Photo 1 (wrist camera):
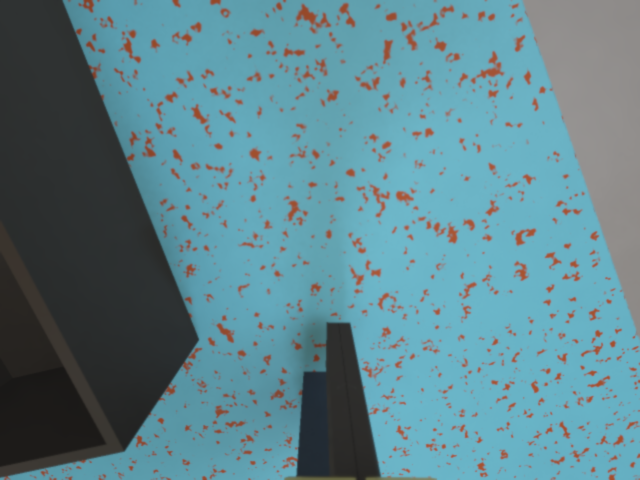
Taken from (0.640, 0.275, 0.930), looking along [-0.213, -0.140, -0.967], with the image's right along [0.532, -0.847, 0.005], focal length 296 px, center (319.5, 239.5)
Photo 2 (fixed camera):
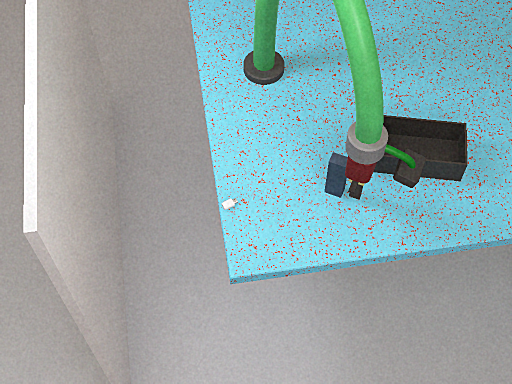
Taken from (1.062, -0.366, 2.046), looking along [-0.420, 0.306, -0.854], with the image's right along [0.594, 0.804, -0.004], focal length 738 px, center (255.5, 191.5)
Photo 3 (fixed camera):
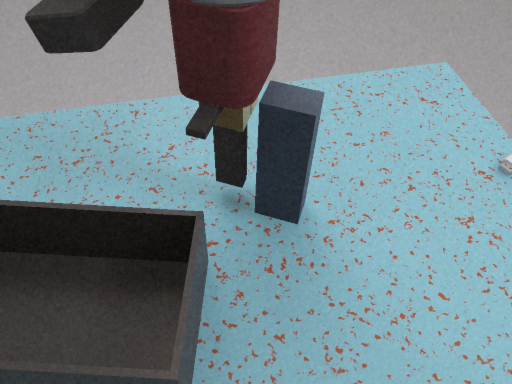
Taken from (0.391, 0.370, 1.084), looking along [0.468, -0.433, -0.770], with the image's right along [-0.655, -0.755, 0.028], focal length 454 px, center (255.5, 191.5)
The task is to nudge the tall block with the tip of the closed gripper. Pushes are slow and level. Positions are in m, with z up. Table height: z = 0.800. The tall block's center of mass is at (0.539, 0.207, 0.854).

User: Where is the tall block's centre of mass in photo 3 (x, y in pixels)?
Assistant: (285, 159)

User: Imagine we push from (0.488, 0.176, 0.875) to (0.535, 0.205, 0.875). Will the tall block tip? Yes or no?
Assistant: Yes
